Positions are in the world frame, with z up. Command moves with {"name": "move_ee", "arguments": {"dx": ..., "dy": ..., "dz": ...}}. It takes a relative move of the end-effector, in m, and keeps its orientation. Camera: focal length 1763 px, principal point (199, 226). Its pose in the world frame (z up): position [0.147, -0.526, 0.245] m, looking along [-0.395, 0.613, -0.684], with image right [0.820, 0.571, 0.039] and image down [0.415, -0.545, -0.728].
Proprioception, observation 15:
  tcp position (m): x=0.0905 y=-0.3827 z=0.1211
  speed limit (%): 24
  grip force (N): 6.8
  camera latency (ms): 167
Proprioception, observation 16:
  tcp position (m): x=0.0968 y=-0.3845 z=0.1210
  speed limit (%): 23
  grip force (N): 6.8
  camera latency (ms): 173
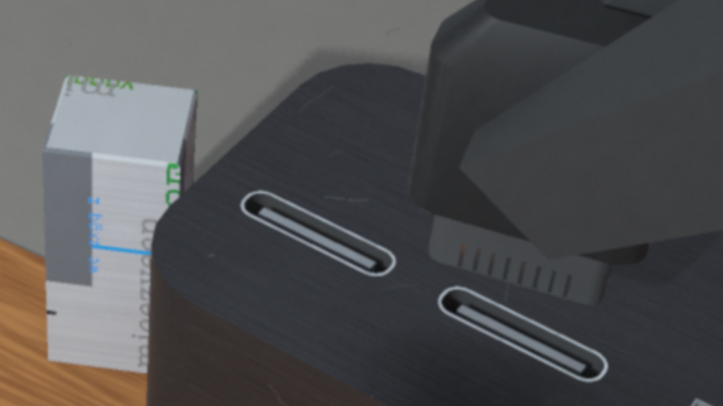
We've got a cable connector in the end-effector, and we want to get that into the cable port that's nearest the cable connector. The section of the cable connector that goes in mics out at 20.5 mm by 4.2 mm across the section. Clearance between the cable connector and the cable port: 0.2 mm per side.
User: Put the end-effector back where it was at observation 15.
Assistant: {"name": "move_ee", "arguments": {"dx": -0.0063, "dy": 0.0018, "dz": 0.0001}}
